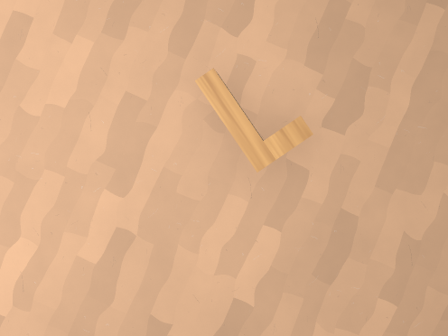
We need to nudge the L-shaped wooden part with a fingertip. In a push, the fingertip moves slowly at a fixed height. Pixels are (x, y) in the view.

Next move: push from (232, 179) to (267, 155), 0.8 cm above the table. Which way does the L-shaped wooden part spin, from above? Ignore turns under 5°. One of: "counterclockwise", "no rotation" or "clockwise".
counterclockwise
